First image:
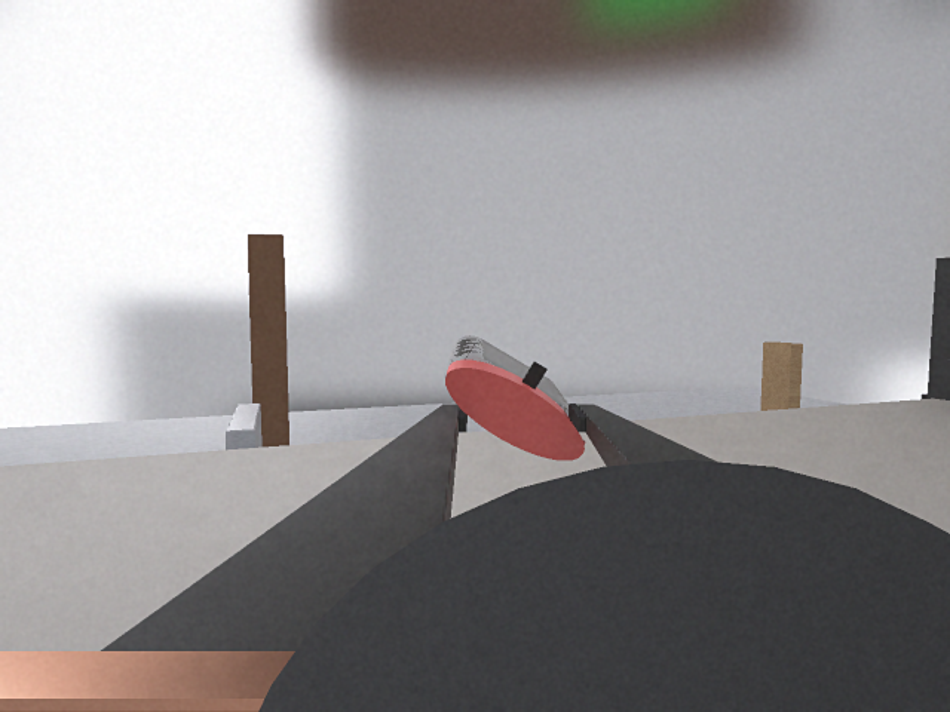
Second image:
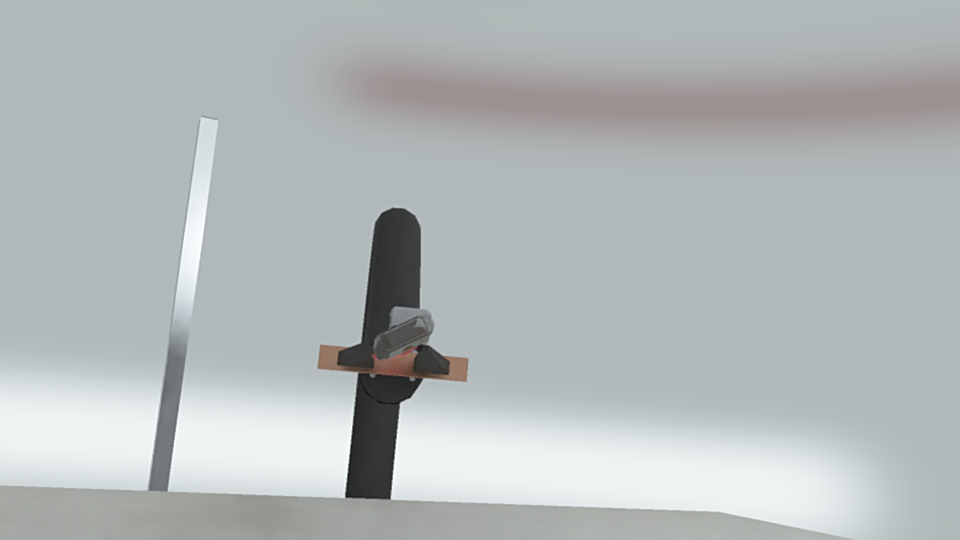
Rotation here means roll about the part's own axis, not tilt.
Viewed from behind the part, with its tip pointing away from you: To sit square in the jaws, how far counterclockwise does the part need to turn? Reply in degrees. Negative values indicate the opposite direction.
+31
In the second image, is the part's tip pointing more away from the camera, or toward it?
toward
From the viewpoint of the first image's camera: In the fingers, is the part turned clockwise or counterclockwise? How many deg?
clockwise, 31 degrees
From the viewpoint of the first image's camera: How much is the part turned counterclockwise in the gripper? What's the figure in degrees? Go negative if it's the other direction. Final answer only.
-31
